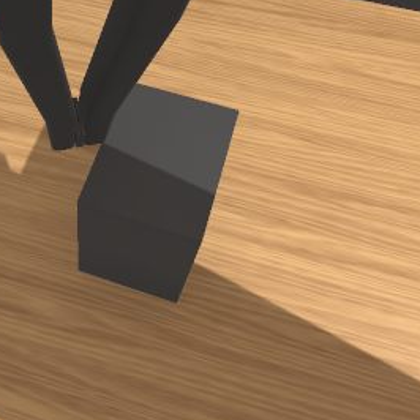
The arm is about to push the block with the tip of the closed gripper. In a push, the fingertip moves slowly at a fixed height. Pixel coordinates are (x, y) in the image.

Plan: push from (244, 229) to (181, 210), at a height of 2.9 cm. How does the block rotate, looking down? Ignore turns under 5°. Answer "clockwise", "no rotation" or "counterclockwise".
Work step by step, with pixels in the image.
In the image, it goes mostly left.
The center of mass is at (153, 196). Projected to the push's height, it's at (151, 202).
The push's line passes through the center of mass.
Pushing left, through the center of mass, slides it with almost no turn.
Answer: no rotation
